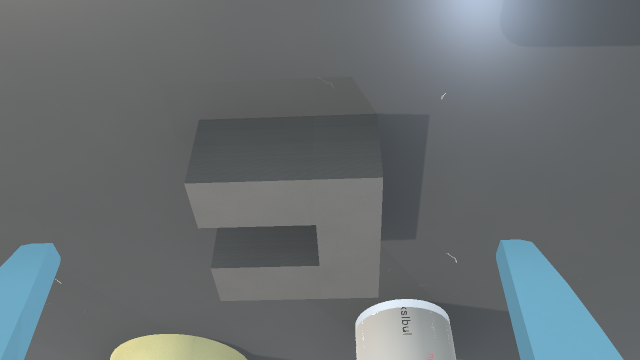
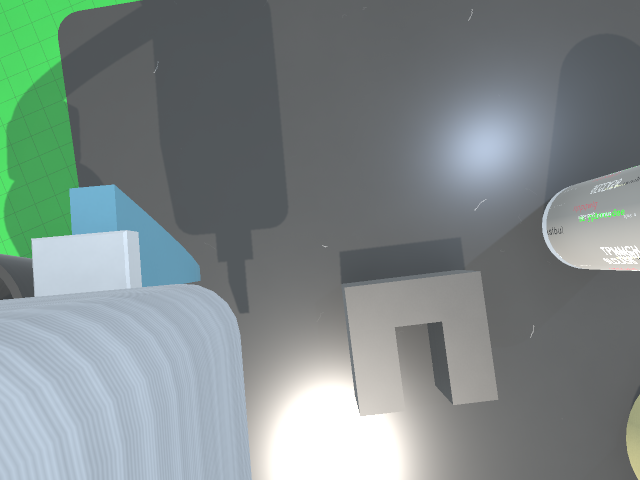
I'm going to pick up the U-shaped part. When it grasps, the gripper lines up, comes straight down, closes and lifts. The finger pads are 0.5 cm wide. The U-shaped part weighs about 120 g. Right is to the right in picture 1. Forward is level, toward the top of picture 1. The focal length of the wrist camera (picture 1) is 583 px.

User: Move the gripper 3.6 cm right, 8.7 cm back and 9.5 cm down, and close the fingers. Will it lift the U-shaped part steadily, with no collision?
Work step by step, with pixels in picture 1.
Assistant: Open fingertips: (291, 193) and (491, 191)
Their height above the table: 1.3 cm
Way in: clear.
The fingers overlap it by 2.1 cm from their tips.
Width at the pads: 2.3 cm
Once gripped, the pads press on it about 5° from head-on.
Weight: about 120 g
Center of mass: (302, 213), 1.9 cm horizontally from the middle of where it's gripped
The pads can hold that.
Answer: Yes.

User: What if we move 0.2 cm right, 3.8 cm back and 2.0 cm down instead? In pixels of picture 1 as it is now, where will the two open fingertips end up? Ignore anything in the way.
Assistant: (139, 277) and (457, 275)

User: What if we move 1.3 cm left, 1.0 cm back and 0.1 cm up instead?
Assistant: (5, 287) and (420, 284)

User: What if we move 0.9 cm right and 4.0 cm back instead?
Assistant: (151, 356) and (499, 355)

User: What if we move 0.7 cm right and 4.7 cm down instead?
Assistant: (148, 92) and (486, 88)

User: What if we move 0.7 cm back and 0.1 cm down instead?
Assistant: (69, 269) and (489, 266)

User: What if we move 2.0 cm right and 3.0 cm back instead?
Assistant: (193, 334) and (561, 332)
